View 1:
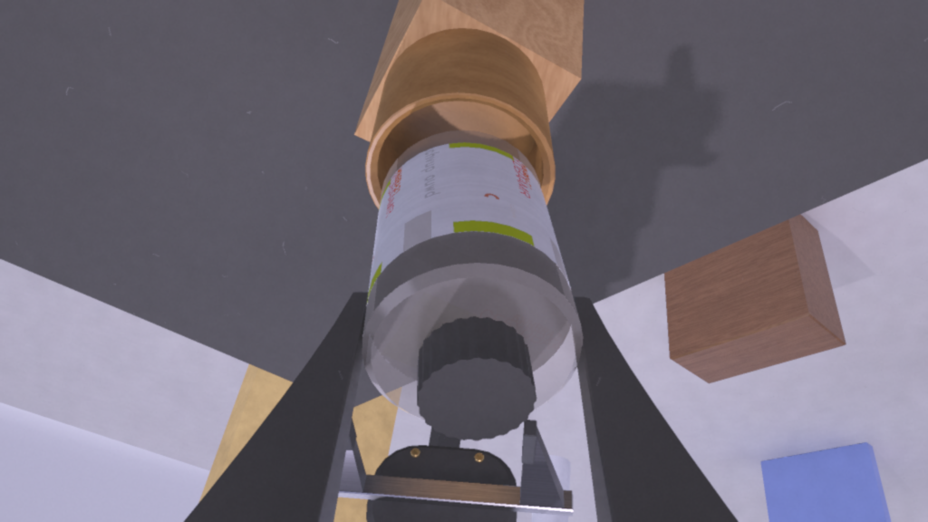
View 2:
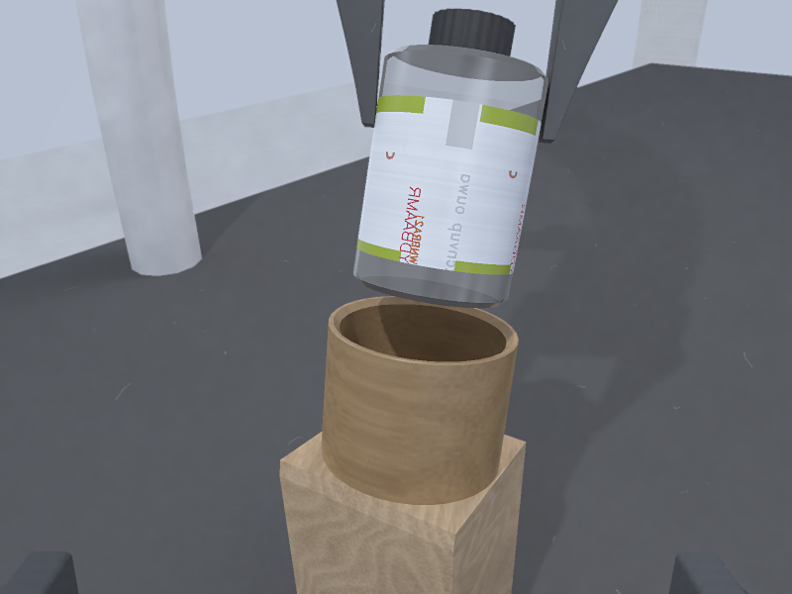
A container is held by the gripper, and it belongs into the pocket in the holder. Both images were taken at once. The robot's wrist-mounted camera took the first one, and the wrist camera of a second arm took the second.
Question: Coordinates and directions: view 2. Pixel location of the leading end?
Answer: (429, 290)
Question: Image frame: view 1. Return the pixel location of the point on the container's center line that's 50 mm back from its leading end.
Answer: (469, 308)
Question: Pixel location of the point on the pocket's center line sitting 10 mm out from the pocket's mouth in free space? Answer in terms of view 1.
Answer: (459, 199)
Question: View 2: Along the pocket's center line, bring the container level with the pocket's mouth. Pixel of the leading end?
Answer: (425, 325)
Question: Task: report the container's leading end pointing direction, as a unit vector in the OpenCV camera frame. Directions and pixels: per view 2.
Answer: [-0.15, 0.97, 0.17]
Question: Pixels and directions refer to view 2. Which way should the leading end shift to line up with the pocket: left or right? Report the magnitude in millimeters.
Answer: left, 0.7 mm
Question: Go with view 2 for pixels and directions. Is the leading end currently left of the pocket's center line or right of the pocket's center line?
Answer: right
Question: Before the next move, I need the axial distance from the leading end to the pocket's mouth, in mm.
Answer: 11.4 mm
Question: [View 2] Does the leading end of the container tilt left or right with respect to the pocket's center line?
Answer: left
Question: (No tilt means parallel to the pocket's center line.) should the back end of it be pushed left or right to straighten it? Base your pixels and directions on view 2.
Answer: left
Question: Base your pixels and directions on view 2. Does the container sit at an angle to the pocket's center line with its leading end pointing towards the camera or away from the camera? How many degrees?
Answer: towards, 7.8°
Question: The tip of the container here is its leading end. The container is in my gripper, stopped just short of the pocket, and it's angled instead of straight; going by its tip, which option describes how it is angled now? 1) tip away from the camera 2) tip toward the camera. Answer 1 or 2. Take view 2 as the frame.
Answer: 2
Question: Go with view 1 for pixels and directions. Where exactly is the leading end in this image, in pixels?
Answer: (461, 201)
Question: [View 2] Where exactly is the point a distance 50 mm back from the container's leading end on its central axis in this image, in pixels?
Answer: (456, 125)
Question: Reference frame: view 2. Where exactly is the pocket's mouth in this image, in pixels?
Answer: (423, 325)
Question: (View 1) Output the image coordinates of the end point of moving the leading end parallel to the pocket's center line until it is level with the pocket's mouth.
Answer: (462, 179)
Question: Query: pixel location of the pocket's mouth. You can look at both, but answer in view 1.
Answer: (460, 179)
